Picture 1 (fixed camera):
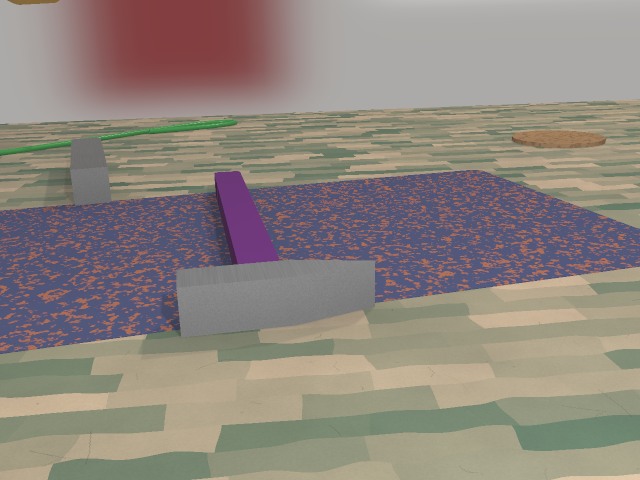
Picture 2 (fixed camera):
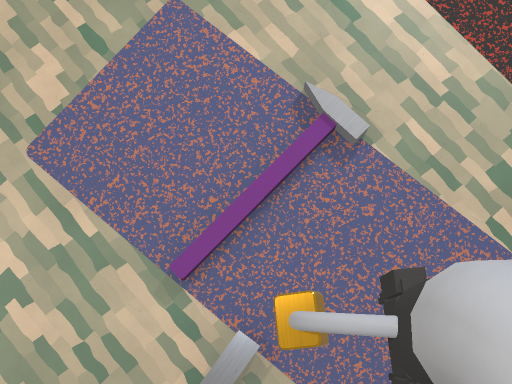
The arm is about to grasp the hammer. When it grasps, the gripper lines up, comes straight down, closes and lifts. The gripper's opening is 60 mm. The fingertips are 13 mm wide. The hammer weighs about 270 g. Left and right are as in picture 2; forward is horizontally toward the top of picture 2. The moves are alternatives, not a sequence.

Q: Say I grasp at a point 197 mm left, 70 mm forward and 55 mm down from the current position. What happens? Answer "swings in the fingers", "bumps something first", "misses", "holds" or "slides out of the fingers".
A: swings in the fingers

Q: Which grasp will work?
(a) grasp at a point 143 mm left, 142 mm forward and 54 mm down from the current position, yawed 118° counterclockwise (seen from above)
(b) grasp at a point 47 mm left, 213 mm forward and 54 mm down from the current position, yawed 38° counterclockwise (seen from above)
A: (b)

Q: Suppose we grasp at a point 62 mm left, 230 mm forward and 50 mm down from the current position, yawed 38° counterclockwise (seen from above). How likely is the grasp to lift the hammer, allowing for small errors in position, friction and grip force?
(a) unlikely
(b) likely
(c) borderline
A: b
